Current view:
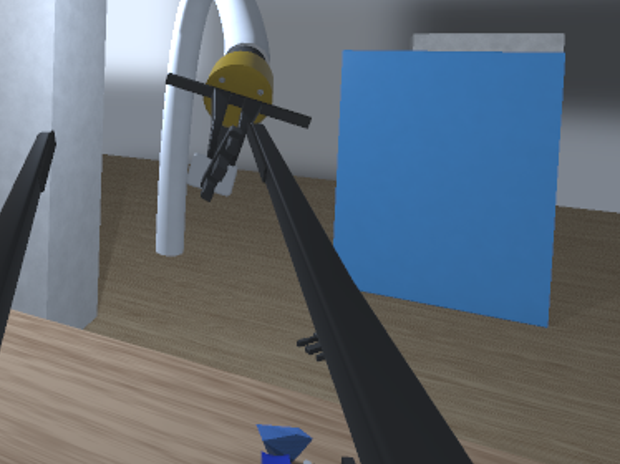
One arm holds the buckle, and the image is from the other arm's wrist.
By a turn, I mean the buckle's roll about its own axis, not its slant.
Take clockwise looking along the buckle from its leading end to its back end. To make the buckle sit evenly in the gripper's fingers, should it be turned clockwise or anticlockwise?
Anticlockwise
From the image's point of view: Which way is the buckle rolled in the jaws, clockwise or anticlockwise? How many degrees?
Clockwise, 10.8 degrees
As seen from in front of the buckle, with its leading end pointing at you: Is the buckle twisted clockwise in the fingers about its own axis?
Yes
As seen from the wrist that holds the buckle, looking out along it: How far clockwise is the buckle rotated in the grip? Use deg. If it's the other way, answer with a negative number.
-10.8
